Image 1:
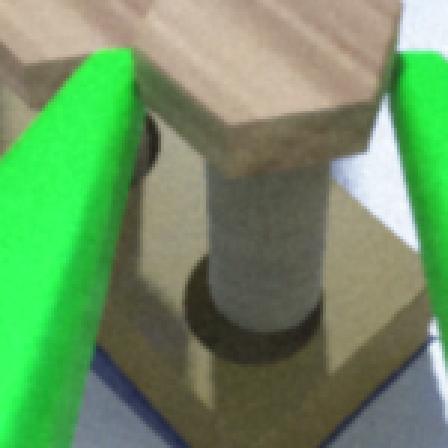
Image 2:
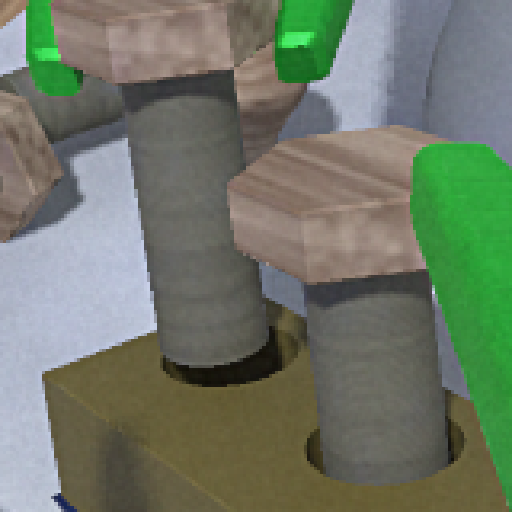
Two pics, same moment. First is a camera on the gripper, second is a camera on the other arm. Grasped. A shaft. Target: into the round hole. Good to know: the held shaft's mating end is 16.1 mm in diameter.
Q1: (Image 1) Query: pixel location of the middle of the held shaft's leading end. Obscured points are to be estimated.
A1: (265, 280)
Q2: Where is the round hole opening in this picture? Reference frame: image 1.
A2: (253, 299)
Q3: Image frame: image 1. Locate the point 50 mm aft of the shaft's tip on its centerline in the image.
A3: (270, 47)
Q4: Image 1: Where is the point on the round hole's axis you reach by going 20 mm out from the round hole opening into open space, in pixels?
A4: (254, 224)
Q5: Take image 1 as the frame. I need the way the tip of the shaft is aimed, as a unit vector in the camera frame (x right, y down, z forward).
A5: [-0.01, 0.71, 0.70]
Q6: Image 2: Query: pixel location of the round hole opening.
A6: (229, 354)
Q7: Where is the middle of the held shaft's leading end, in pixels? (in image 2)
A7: (214, 339)
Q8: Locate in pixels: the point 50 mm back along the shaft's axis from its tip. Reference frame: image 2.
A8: (167, 14)
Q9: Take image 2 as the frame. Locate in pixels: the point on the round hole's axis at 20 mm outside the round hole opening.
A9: (212, 228)
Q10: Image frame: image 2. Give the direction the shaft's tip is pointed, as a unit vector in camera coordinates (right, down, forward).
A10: [0.14, 0.95, 0.27]
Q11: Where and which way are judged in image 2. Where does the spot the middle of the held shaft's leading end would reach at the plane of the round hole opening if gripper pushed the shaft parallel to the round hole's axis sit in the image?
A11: (216, 358)
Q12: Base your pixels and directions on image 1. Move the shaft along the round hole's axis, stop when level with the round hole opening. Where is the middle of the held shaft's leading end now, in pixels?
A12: (265, 290)
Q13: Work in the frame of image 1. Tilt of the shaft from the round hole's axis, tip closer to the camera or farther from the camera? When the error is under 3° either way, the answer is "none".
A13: none
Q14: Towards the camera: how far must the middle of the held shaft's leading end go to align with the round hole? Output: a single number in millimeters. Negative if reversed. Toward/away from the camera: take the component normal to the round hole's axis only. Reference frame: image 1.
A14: 1.4
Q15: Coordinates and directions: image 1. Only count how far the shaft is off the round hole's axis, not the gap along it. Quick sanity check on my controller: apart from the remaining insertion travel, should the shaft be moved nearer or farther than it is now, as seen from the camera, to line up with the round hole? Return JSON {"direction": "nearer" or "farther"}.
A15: {"direction": "nearer"}
